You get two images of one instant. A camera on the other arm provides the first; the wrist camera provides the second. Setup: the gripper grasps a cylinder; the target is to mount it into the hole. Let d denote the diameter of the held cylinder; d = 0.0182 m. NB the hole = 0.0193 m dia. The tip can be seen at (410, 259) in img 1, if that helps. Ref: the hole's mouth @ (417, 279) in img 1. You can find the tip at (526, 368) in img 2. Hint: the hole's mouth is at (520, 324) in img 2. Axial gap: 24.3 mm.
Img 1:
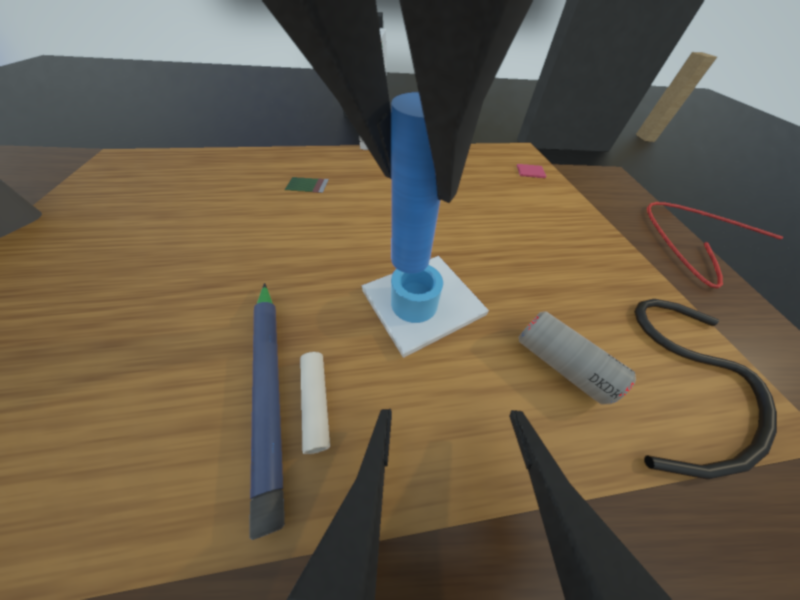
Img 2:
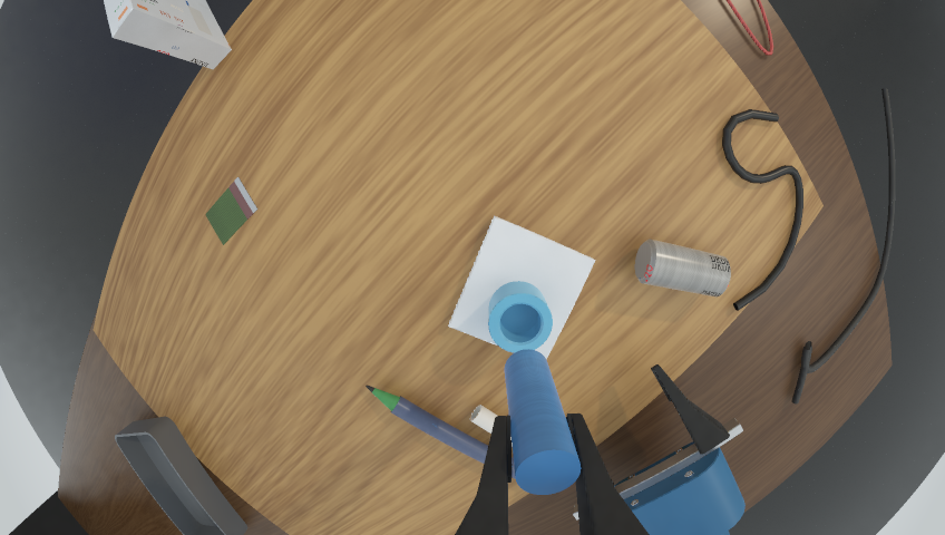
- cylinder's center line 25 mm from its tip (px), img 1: (414, 214)
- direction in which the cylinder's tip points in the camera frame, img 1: [-0.04, 0.57, 0.82]
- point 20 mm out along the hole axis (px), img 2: (524, 341)
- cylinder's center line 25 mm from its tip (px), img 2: (533, 402)
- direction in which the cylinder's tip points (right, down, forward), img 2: [0.02, -0.24, 0.97]
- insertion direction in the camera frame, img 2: [0.04, -0.21, 0.98]
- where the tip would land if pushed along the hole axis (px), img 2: (522, 344)
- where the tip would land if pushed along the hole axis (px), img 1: (407, 291)
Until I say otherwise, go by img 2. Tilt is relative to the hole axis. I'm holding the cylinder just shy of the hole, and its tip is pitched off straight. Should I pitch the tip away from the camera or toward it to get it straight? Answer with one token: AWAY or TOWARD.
AWAY
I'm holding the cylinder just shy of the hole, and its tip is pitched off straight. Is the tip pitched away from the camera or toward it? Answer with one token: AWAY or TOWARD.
TOWARD
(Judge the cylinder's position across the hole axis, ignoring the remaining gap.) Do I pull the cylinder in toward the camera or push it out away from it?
Pull it in toward the camera, 10 mm.
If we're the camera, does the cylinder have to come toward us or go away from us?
toward us
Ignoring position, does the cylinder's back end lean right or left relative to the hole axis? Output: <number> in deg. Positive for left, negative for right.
-1
